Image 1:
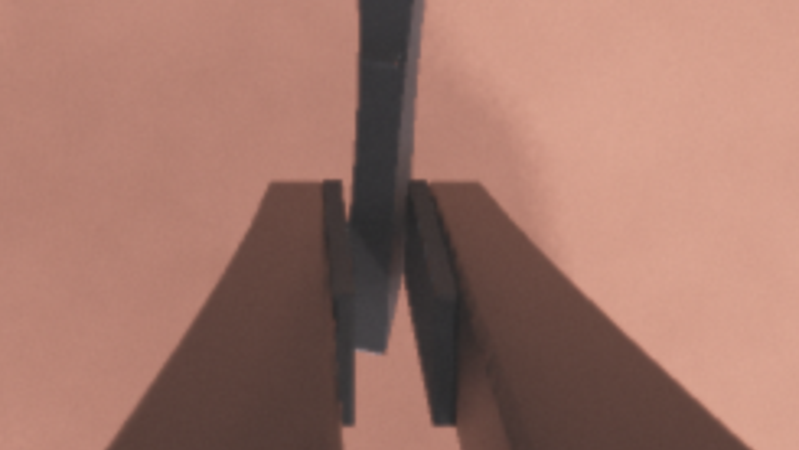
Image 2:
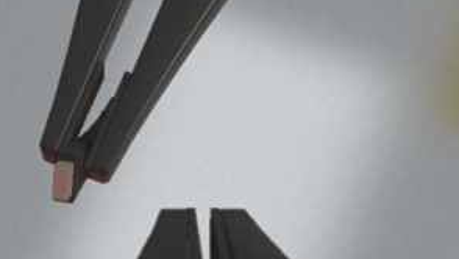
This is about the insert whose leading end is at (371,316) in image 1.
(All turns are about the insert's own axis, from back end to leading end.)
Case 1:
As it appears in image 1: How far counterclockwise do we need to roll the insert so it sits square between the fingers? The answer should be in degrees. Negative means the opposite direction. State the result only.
14
